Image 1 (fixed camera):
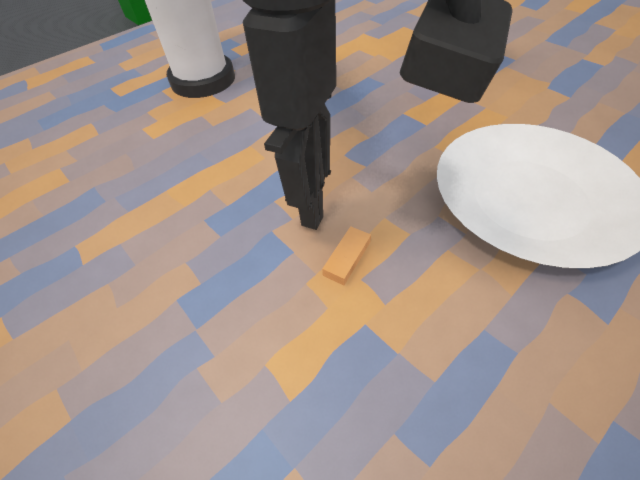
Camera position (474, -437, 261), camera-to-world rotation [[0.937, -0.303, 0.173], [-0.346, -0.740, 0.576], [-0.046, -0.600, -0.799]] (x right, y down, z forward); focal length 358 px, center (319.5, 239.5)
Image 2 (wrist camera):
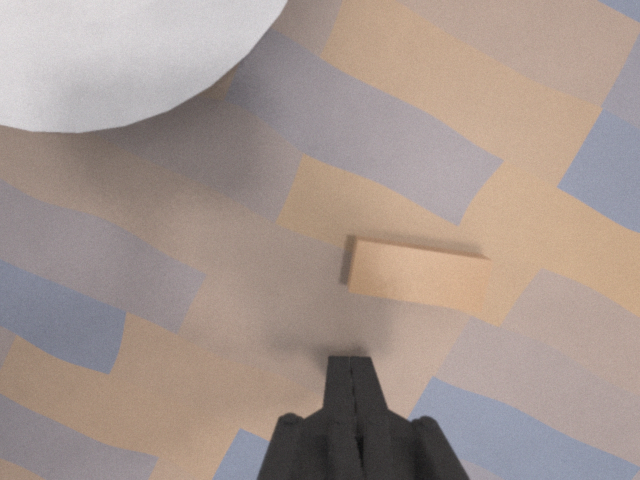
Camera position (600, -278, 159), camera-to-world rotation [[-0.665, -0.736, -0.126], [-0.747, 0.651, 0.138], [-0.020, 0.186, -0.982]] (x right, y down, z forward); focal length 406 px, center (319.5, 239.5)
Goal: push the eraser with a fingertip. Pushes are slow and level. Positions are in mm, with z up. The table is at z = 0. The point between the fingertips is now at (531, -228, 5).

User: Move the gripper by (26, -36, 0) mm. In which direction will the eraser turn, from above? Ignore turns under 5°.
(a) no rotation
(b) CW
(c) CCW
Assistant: b

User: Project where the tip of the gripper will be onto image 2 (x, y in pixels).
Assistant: (376, 271)

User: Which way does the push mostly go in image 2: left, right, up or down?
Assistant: up

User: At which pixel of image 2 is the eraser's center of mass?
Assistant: (417, 272)
